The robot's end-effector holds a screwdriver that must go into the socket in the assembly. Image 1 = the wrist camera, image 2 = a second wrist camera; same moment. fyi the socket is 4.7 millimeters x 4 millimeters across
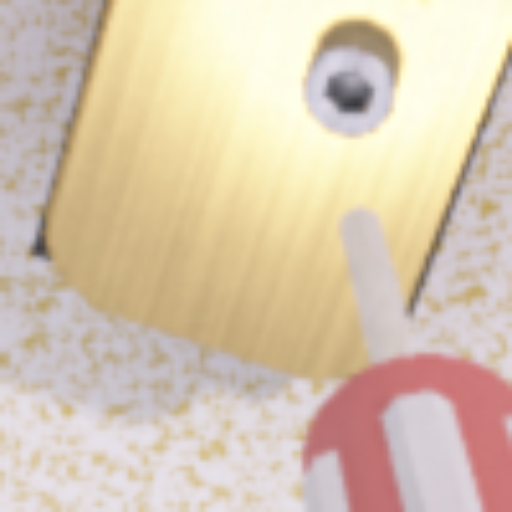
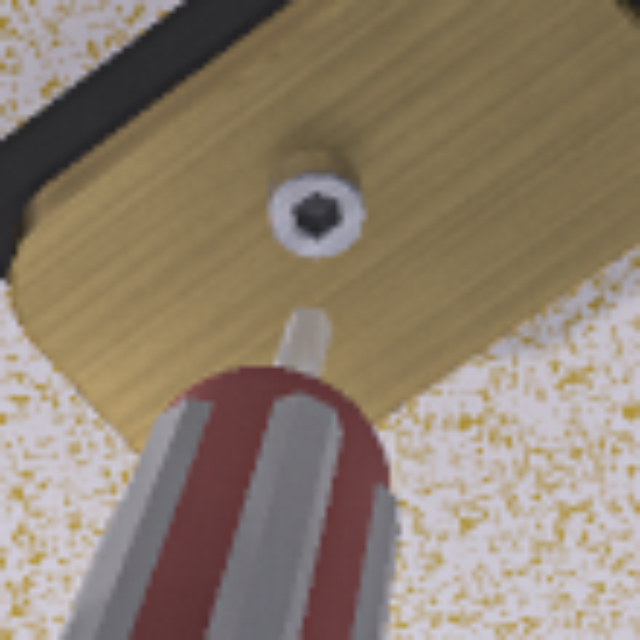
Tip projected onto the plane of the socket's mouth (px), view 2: (294, 188)
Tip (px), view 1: (359, 223)
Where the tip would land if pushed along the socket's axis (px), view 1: (384, 109)

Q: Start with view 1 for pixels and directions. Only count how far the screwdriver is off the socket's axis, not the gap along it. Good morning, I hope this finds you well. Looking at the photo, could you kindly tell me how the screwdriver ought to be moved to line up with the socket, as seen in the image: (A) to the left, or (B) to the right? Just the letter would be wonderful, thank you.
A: A

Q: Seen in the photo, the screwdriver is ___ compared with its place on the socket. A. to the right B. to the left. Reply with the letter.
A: A
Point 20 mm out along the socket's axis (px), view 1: (328, 170)
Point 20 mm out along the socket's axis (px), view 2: (330, 310)
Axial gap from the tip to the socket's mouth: 29 mm

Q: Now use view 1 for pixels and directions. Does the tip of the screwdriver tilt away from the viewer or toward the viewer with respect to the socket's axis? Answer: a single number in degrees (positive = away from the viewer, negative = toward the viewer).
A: -1
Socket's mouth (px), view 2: (317, 217)
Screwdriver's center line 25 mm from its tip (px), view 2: (283, 422)
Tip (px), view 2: (309, 325)

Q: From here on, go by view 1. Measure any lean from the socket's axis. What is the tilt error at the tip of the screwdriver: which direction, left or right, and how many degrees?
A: Left, 12°
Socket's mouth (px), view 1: (348, 95)

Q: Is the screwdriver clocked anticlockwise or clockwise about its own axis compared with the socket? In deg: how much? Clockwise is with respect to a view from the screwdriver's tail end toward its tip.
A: Hard to tell from this view: somewhere between 8 deg anticlockwise and 41 deg anticlockwise. A closer look or another angle would help.
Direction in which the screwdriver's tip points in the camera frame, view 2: [0.11, -0.37, 0.92]

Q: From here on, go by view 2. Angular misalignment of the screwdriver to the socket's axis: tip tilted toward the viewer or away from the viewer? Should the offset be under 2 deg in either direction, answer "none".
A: Away

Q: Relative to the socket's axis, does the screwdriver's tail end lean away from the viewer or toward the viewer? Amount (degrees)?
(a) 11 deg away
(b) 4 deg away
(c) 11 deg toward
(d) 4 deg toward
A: c

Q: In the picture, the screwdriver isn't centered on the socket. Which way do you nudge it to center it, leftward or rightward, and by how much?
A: Rightward, 2 mm

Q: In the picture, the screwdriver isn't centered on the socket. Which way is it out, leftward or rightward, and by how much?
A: Leftward, 2 mm
